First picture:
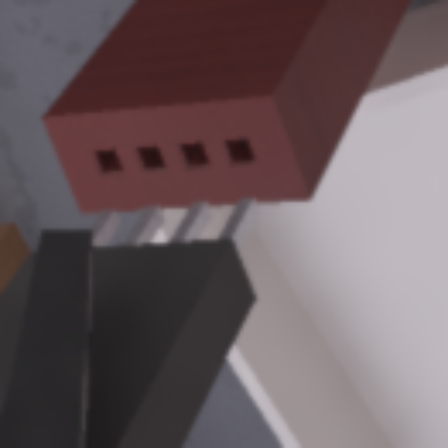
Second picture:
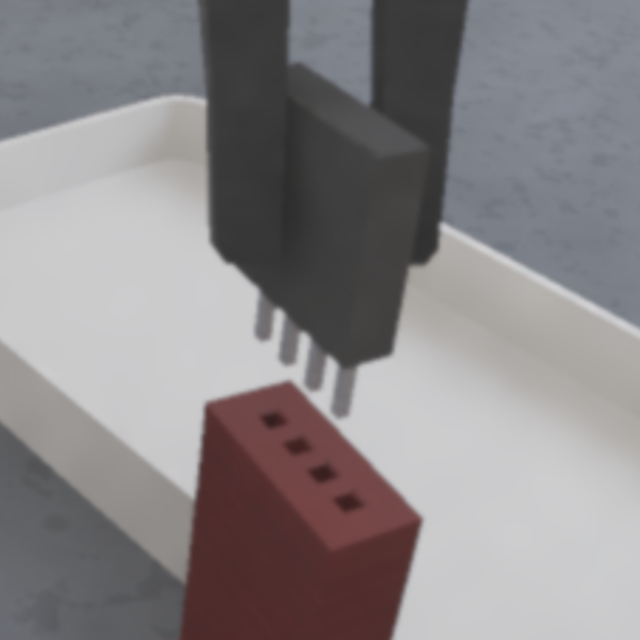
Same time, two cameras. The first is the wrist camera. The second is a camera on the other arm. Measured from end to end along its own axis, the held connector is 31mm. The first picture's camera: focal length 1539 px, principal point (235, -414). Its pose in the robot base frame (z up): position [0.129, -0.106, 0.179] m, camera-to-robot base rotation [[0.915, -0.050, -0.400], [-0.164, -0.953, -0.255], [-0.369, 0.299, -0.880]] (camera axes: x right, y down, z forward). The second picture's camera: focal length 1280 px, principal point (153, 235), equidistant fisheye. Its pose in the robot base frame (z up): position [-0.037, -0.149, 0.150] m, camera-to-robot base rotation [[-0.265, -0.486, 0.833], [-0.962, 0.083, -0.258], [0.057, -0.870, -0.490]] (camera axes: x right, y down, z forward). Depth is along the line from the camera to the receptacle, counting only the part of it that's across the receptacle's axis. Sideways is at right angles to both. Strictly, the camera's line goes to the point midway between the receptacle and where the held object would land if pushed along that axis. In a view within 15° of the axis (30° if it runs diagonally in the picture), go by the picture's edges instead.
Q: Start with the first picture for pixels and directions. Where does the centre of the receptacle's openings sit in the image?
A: (171, 157)
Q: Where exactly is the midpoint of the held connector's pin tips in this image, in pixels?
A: (178, 211)
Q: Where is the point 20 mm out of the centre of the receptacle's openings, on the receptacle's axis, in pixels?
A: (79, 301)
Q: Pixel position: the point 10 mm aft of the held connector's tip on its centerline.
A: (132, 286)
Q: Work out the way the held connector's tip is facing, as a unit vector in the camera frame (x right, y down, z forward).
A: [0.37, -0.30, 0.88]
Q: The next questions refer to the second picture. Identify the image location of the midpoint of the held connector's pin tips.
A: (299, 374)
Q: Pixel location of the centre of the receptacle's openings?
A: (309, 457)
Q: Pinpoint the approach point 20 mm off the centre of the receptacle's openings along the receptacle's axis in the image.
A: (334, 301)
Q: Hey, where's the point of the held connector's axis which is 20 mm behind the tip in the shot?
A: (322, 209)
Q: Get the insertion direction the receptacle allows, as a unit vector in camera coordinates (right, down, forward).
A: [-0.06, 0.87, 0.49]
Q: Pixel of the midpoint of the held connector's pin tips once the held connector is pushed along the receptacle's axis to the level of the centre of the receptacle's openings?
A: (290, 433)
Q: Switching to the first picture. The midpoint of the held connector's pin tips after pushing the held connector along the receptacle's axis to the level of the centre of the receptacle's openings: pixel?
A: (211, 157)
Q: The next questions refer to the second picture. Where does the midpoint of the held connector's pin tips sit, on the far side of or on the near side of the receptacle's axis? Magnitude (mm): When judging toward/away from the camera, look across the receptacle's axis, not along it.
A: 3.7 mm to the far side
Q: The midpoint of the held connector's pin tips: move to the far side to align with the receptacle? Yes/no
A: No
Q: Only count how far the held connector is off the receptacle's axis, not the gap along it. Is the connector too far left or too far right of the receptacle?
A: left
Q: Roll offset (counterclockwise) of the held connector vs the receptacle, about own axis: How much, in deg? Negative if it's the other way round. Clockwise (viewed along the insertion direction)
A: 1.0
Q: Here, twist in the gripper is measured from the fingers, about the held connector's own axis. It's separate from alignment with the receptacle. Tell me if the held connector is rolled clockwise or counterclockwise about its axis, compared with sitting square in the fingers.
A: Counterclockwise
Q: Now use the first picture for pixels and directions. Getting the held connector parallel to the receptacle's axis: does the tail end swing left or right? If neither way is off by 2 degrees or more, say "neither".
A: neither
